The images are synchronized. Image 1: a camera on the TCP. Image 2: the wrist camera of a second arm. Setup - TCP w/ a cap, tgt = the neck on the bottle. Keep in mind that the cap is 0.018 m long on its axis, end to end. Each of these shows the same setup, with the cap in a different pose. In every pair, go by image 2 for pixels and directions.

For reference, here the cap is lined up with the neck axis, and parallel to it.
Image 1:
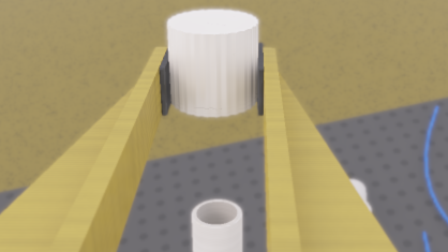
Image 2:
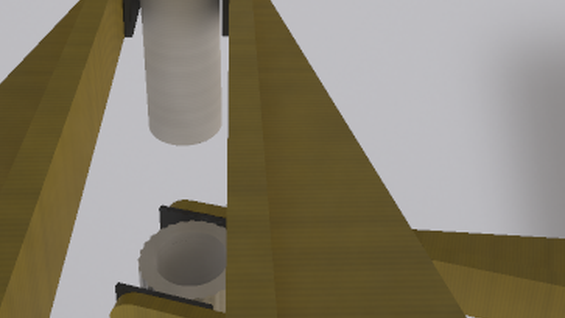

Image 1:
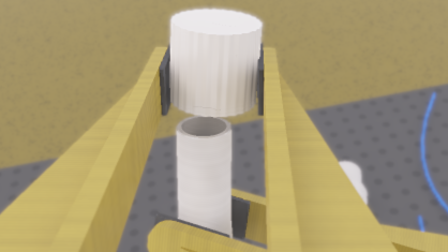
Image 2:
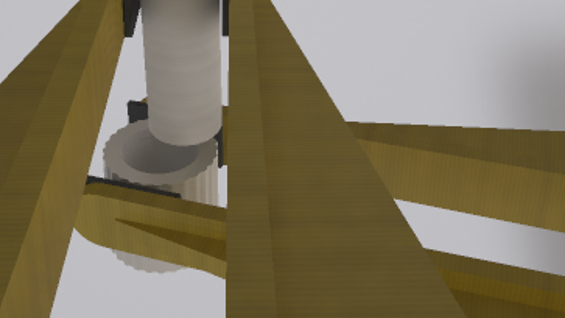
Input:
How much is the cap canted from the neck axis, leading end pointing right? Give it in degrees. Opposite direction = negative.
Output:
1.1
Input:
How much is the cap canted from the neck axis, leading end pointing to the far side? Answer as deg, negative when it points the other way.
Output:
2.4
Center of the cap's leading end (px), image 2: (160, 149)
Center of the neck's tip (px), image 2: (185, 123)
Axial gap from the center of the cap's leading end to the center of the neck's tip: 5 mm

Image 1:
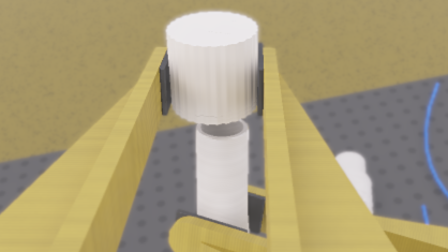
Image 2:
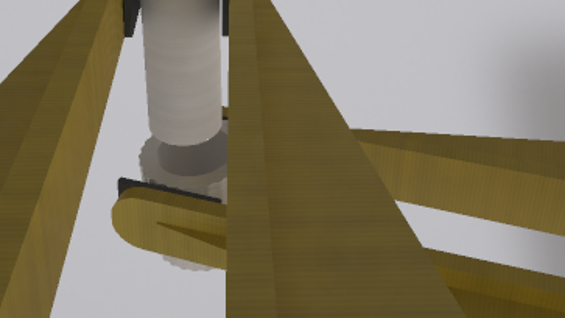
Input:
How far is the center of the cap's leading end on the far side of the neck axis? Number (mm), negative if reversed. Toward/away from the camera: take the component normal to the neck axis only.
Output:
1
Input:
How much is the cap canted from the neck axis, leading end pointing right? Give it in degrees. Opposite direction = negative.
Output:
-5.0
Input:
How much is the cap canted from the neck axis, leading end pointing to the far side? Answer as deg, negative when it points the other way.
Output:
0.8
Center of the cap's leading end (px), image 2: (195, 150)
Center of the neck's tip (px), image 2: (185, 123)
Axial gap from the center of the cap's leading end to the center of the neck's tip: 6 mm

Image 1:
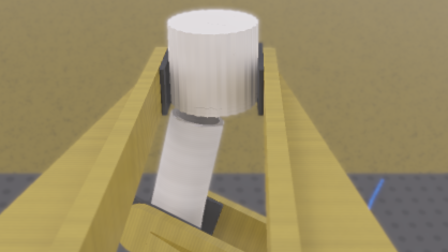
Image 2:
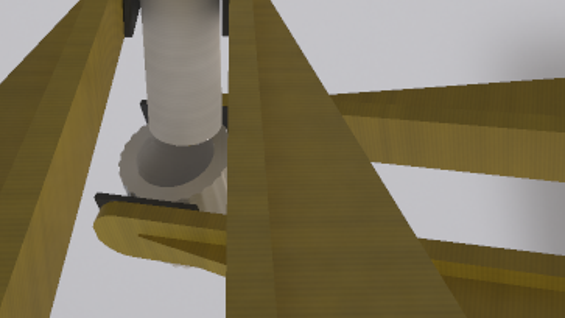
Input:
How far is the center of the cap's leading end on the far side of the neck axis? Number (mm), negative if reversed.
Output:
-2
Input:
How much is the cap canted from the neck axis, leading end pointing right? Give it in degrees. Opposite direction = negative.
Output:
-11.0
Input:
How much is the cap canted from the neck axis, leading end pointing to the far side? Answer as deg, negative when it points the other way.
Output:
-9.7
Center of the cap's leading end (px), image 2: (175, 154)
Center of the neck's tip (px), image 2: (185, 123)
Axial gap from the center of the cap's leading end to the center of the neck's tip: 4 mm
